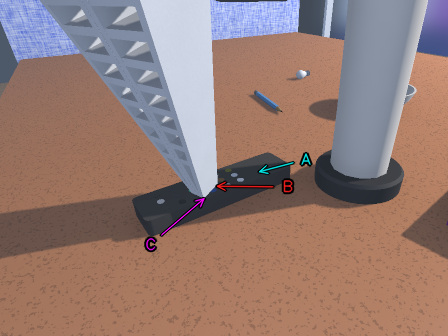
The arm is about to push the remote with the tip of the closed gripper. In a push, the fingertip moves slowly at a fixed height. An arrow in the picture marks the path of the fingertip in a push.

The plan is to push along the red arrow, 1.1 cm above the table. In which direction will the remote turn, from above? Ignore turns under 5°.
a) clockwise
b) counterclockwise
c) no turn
b
